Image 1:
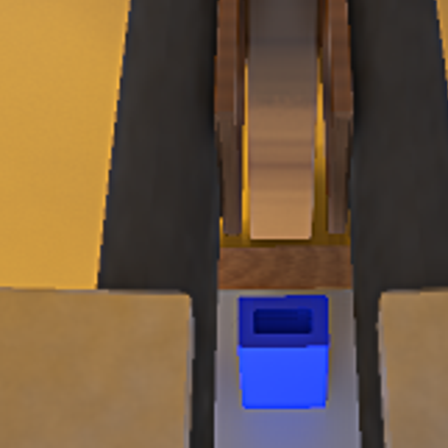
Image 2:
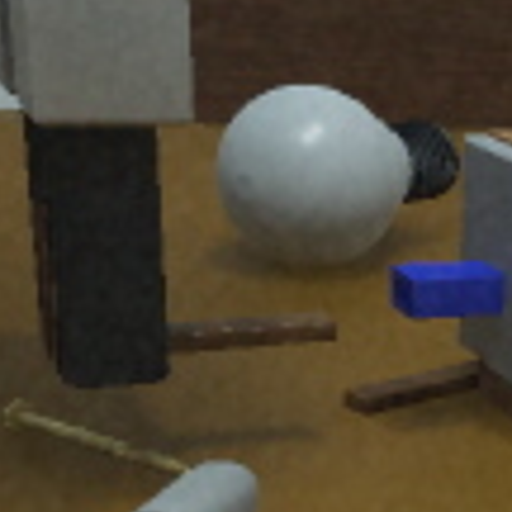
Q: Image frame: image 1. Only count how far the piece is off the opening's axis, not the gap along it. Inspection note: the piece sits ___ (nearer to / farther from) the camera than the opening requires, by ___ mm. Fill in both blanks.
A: Farther from, 6.4 mm
